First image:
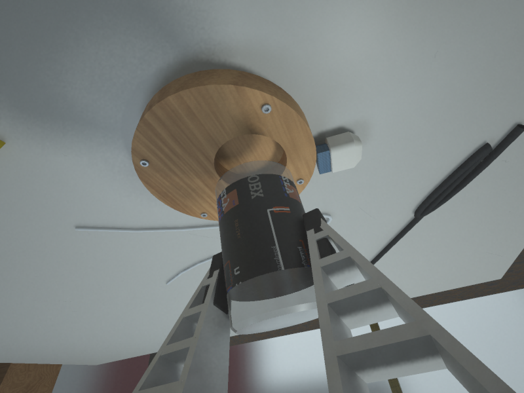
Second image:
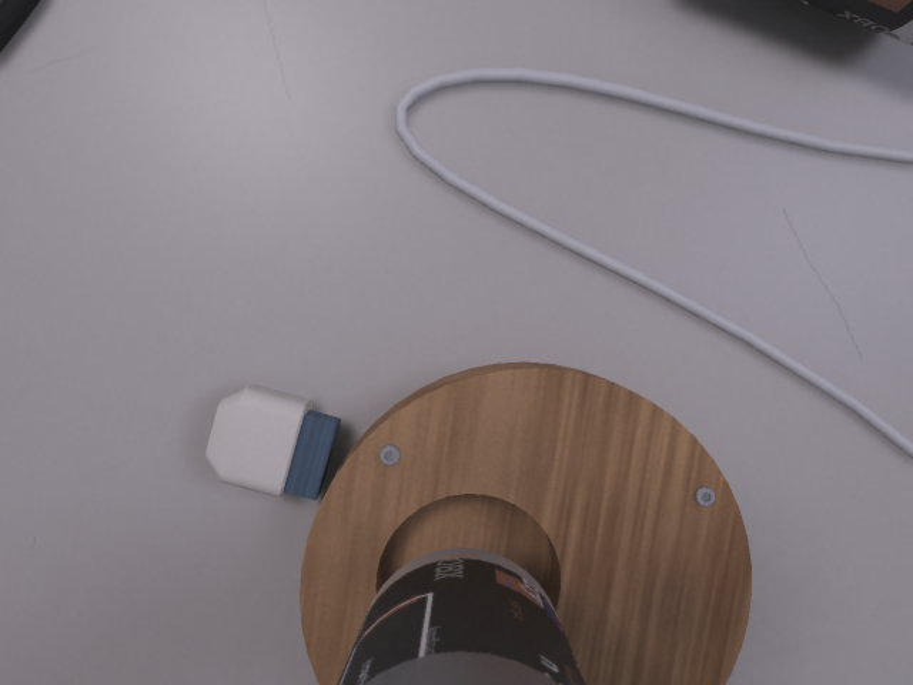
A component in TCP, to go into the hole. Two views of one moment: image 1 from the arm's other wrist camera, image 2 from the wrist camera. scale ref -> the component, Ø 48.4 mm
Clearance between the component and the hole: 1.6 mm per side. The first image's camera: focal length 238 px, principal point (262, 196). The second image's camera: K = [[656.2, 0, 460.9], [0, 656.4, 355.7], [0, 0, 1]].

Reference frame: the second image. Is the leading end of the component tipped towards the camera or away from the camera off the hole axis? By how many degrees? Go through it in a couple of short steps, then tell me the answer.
Leading end at (461, 647)
10 mm back along its center line: (461, 665)
If it were straight, that would be at (463, 670)
The difference has a component of 5.5 px towards the camera
At about 4.23 px/mm, that's 5.5 / 4.23 = 1.3 mm
Its rear end leans asin(1.3 / 10) = 7° that way, so its leading end points away from the camera
So: 7° away

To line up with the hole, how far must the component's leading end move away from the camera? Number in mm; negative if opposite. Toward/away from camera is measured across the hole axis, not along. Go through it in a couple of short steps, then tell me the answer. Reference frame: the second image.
The second image: leading end at (461, 647), hole at (469, 584)
The first image: leading end at (254, 185), hole at (250, 164)
Let g be the gap along the axis, d the offset away from the second image's camera, and s the offset to the right in the second image
s ≈ -4.1 mm
In the second image it looks 13.7 mm out along the axis: 0.41 g + 0.91 d + 0.02 s = 13.7
In the first image it looks 13.1 mm out along the axis: 0.68 g - 0.58 d + 0.45 s = 13.1
Solving: g = 25.2 mm, d = 3.8 mm
So: -3.8

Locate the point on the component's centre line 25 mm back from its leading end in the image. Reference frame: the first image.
(262, 220)

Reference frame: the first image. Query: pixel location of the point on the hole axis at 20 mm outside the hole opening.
(252, 185)

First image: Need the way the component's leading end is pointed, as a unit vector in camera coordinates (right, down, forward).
[-0.20, -0.80, 0.56]

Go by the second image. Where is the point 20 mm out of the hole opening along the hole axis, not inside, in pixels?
(474, 619)

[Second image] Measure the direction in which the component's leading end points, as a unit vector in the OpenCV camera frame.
[0.00, 0.04, 1.00]

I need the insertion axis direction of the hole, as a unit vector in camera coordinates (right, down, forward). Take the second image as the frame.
[-0.06, -0.09, 0.99]

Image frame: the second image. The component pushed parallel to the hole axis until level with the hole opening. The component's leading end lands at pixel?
(456, 599)

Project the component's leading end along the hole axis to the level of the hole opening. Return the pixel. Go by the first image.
(251, 158)
